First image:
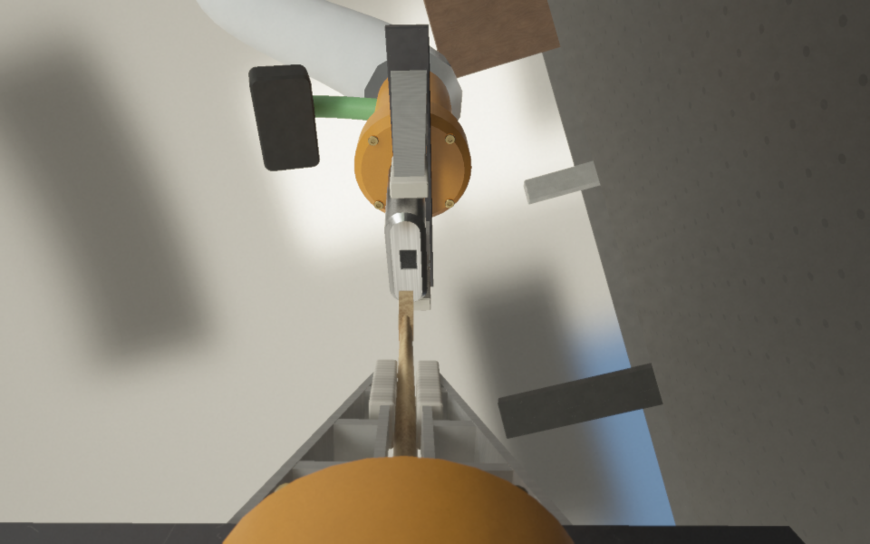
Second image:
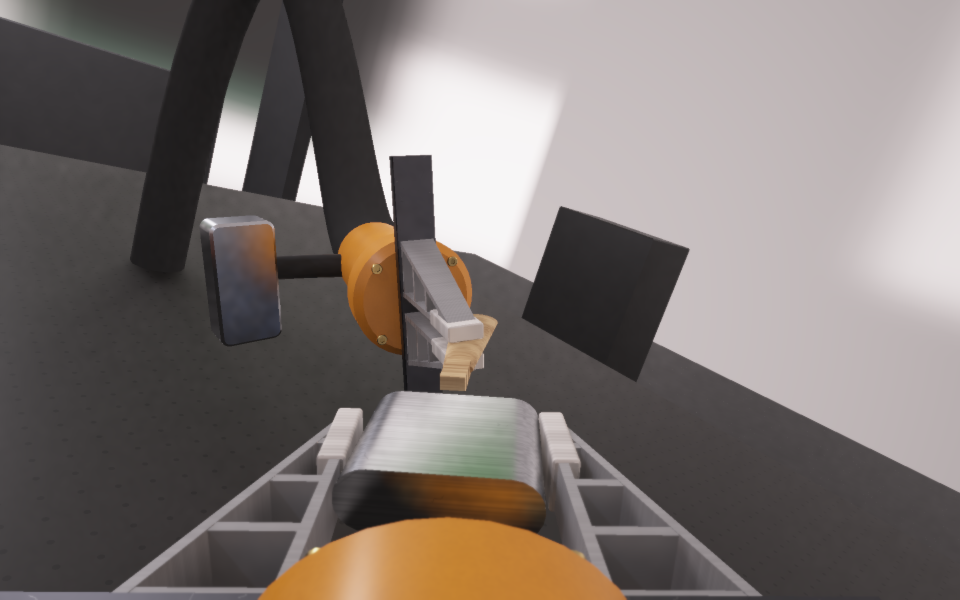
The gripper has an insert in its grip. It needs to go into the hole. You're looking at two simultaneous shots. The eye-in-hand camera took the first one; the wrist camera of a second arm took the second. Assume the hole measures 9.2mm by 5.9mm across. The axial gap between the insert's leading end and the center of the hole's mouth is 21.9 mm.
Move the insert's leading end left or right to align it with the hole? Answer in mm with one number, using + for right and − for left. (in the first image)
1

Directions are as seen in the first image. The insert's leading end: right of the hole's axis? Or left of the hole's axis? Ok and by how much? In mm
1 mm left

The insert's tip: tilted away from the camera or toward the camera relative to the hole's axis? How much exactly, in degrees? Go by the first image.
2.0 deg toward

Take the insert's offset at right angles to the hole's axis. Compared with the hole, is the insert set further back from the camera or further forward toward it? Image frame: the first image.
Further forward

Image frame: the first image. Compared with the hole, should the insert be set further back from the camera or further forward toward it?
Further back

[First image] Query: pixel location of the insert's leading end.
(406, 298)

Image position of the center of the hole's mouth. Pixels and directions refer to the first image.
(408, 260)

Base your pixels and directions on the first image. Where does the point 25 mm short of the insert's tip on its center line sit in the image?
(406, 358)

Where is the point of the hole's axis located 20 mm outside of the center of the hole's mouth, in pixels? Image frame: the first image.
(408, 298)

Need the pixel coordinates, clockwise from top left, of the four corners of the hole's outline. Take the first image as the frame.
(399, 250), (416, 250), (416, 269), (401, 269)

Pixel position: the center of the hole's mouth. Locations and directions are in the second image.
(449, 418)

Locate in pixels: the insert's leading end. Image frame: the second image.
(452, 383)

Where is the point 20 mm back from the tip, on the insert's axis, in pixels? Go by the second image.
(461, 360)

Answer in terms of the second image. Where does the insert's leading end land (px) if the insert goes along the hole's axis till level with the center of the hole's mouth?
(443, 416)

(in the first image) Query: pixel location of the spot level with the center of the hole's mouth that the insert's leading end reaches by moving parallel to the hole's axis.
(407, 256)

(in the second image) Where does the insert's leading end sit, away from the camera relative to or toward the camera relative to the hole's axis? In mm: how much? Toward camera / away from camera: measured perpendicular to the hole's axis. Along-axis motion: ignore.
0 mm
